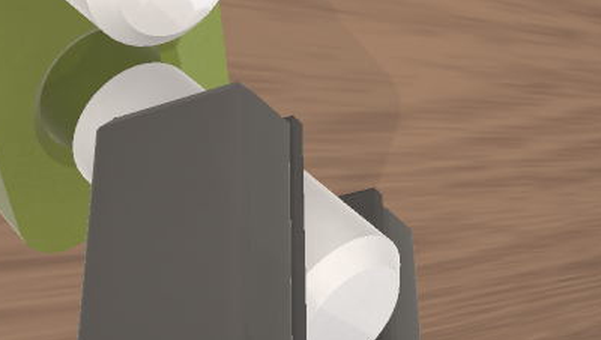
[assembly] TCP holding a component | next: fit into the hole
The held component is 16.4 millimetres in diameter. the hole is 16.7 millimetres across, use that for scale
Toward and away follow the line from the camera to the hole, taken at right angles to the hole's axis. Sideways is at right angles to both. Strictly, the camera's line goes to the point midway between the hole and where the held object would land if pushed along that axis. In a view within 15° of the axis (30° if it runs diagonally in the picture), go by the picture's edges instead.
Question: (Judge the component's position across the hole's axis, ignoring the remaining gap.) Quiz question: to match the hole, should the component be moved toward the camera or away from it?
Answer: Away from it

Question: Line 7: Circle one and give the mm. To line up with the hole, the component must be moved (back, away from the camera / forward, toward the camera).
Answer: Back, away from the camera, 0.7 mm
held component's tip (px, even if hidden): [127, 117]
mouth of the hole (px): [110, 96]
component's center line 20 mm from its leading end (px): [229, 210]
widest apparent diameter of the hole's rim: 140 px
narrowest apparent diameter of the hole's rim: 103 px
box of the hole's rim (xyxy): [47, 33, 169, 156]
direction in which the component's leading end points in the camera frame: [-0.64, -0.48, 0.61]
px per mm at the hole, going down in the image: 8.4
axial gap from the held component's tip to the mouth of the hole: 5.3 mm
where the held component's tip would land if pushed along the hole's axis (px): [104, 96]
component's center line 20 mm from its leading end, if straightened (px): [227, 209]
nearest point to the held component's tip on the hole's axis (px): [133, 117]
